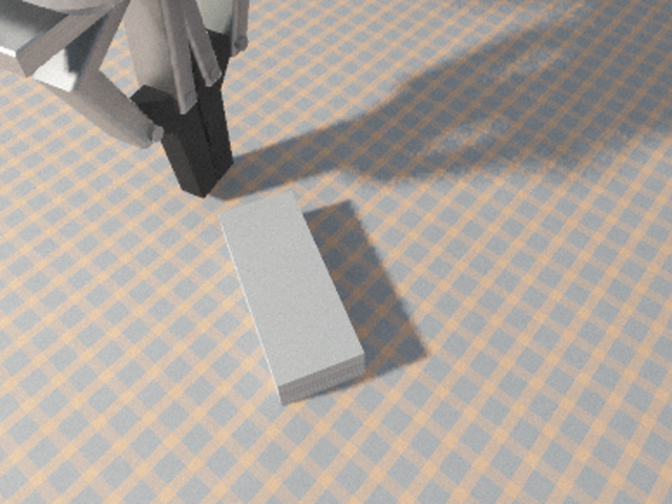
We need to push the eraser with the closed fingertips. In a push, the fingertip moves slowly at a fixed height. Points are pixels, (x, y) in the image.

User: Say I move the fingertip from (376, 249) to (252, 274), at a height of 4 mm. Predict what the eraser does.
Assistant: It slides, and turns counterclockwise by about 45° (seen from above).
